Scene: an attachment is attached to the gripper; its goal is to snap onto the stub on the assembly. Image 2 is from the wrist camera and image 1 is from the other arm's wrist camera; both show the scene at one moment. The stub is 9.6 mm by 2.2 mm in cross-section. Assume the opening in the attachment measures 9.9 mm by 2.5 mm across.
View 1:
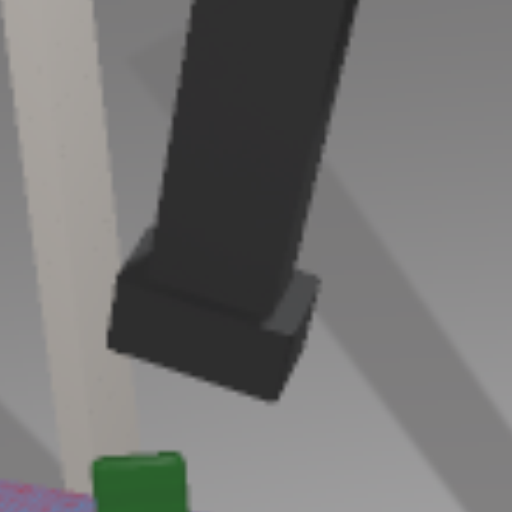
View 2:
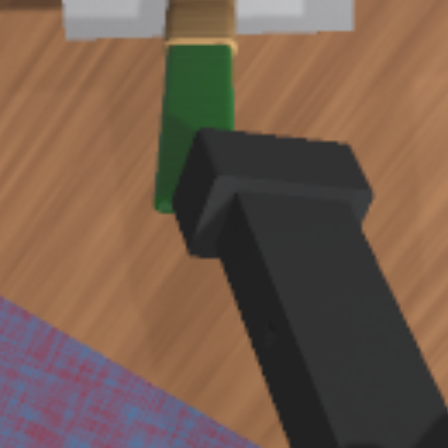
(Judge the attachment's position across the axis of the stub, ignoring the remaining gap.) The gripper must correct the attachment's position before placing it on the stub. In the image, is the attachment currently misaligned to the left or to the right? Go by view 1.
To the right
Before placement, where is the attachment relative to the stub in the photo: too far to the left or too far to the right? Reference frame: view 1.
It's too far to the right.
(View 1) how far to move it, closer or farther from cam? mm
closer, 7.0 mm
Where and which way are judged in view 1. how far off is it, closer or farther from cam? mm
farther, 7.0 mm
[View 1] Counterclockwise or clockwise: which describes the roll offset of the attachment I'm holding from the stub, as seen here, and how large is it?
Clockwise, 18°.
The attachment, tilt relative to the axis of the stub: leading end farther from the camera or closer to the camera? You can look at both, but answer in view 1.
Farther
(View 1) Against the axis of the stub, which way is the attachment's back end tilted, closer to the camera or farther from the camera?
Closer
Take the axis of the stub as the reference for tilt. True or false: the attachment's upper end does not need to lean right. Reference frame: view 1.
true
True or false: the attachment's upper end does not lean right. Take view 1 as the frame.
false
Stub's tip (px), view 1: (136, 456)
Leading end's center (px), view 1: (205, 347)
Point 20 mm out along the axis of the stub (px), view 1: (116, 268)
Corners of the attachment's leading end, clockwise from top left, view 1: (139, 292), (305, 345), (275, 406), (103, 349)
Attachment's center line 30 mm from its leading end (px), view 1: (258, 86)
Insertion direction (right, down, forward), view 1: [0.11, 0.87, 0.47]
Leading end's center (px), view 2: (260, 173)
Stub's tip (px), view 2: (194, 205)
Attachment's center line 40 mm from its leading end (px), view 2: (374, 440)
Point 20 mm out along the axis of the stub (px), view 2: (191, 286)
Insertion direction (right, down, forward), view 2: [-0.02, -0.40, 0.92]
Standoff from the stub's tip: 8.1 mm
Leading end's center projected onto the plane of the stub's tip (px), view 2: (258, 144)
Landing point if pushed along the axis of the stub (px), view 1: (211, 419)
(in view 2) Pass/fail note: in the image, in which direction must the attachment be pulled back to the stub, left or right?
Left
